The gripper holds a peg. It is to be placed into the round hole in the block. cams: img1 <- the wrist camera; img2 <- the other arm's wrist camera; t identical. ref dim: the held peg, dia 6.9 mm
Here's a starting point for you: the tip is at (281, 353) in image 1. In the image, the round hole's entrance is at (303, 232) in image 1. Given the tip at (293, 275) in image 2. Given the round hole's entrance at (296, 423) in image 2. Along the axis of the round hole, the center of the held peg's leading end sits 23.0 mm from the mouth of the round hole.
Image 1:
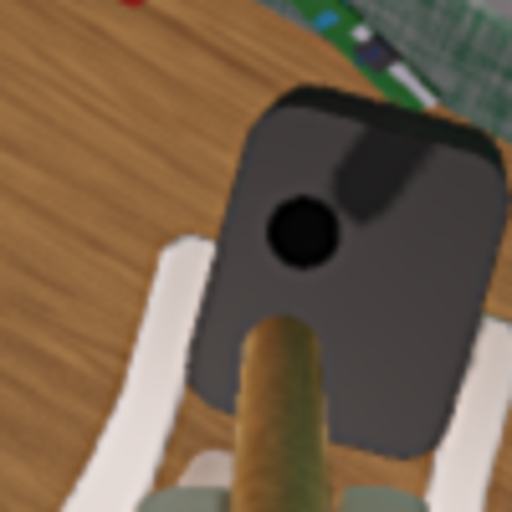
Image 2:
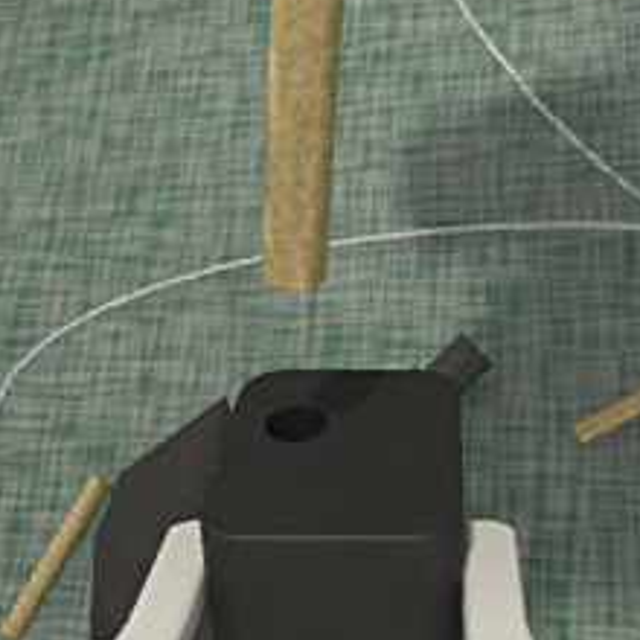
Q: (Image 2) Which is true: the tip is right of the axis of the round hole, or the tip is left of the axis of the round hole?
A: Right
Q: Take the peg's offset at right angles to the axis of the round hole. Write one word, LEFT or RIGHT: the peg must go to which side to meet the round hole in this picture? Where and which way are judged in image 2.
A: LEFT
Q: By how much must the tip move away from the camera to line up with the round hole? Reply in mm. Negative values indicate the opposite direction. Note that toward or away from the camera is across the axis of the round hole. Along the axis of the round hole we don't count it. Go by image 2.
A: 6.6
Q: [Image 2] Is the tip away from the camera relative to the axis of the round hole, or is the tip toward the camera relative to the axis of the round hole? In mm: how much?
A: Toward, 6.6 mm
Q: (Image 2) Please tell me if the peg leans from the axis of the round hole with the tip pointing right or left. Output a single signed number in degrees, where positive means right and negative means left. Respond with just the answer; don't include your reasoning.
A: -5.9
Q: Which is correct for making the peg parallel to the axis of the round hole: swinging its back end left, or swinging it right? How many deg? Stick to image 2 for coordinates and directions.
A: Left, 5.9 degrees
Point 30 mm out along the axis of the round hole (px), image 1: (272, 296)
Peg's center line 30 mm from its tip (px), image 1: (281, 460)
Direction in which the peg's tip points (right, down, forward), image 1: [-0.10, -0.02, 0.99]
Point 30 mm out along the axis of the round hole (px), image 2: (281, 192)
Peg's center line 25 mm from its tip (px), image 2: (305, 40)
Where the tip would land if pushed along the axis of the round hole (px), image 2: (305, 455)
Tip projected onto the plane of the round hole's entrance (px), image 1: (304, 296)
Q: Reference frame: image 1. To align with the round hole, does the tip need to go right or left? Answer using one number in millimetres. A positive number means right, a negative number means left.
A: -0.1
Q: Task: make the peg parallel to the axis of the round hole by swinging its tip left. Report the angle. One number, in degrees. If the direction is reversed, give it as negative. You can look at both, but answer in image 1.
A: -5.8
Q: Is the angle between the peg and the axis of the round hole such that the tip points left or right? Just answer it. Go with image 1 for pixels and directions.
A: Left
